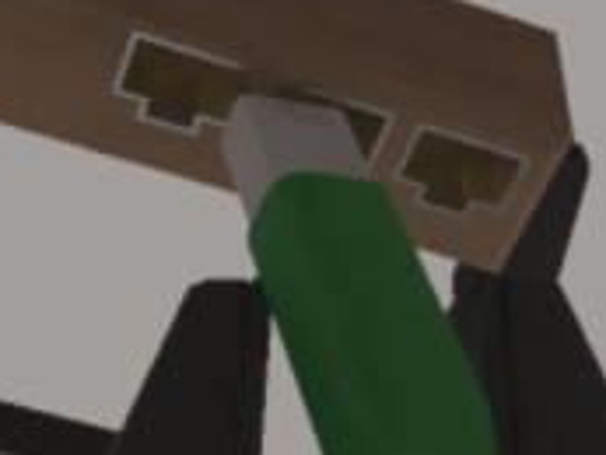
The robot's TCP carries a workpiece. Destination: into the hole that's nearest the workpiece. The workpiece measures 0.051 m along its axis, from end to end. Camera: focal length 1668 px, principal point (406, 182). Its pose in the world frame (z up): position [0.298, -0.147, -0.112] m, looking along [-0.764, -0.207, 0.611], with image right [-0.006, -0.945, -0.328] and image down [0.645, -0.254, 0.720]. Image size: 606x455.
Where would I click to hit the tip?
(280, 124)

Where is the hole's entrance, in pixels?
(325, 125)

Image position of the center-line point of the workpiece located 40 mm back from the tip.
(392, 397)

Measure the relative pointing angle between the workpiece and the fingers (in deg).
17 degrees

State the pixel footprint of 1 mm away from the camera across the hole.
7.7

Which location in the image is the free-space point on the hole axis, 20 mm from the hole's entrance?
(320, 241)

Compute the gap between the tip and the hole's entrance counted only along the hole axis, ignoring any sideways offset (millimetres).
1.9 mm

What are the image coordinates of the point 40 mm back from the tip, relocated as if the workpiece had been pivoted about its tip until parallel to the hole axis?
(260, 387)

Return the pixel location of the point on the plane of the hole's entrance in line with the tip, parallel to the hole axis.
(281, 114)

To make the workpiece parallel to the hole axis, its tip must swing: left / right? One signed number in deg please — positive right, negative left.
17

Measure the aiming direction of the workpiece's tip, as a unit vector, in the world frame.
[-0.95, 0.29, 0.09]

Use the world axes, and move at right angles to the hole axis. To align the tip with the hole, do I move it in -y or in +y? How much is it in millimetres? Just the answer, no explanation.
-y, 4.8 mm

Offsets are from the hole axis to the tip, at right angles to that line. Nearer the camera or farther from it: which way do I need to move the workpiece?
Farther from it.

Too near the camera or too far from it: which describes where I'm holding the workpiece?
Too near the camera.

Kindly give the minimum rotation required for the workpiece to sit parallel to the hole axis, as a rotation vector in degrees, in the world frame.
[1, -1, 17]

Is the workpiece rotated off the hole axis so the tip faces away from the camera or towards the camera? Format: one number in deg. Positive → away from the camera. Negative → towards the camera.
-3
